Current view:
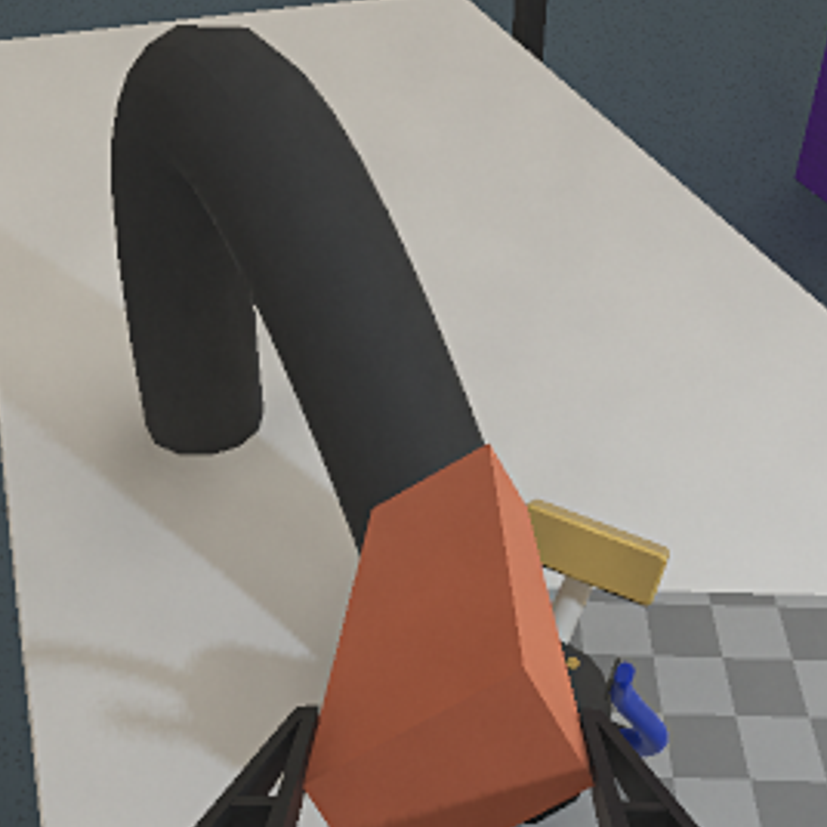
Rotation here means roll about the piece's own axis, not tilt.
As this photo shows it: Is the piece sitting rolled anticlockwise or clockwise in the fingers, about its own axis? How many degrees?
30° anticlockwise
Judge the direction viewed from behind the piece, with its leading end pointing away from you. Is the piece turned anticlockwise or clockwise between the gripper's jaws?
Anticlockwise
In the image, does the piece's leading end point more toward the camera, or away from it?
Away
